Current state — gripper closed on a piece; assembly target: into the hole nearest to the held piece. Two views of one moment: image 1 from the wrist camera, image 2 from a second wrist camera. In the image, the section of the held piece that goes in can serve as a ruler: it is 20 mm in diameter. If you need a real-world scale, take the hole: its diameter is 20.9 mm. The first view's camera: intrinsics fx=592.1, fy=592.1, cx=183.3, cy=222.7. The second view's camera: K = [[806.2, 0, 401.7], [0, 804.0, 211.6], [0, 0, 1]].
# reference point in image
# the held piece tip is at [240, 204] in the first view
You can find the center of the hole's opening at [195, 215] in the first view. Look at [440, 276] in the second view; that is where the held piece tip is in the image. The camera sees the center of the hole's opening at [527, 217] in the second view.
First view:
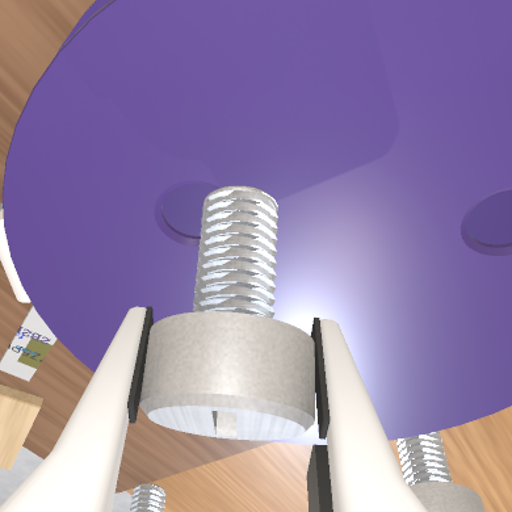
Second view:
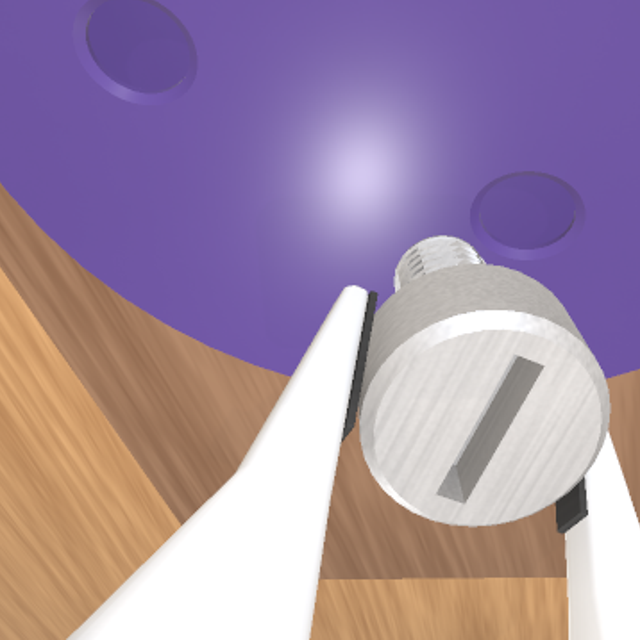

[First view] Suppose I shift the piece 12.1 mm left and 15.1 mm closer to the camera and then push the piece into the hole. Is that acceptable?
No. That move goes the wrong way. Tilt the piece's back end 22° closer to the camera, pivoting on its tip. Shift the piece 12.1 mm left and 15.1 mm farther from the camera. Then push it straight in.
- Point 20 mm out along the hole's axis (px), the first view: [189, 260]
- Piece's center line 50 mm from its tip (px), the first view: [227, 396]
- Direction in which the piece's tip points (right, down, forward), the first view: [0.10, -0.87, 0.48]
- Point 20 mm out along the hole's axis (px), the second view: [529, 280]
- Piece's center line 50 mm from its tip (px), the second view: [481, 408]
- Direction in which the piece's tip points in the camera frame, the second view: [-0.08, -0.33, 0.94]
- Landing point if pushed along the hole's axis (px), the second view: [443, 237]
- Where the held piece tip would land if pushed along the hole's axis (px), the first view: [241, 176]

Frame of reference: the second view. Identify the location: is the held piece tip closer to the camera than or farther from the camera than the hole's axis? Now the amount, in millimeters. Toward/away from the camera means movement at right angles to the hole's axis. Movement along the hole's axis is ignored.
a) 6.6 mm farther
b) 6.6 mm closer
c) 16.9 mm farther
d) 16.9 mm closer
a

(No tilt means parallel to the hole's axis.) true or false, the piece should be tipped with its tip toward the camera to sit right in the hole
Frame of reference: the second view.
true

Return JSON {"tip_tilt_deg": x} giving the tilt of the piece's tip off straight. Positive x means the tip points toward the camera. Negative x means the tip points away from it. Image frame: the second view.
{"tip_tilt_deg": -19}

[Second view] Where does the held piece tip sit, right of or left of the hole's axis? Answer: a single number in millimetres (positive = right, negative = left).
-18.2

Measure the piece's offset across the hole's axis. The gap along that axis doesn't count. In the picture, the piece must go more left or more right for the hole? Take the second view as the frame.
More right
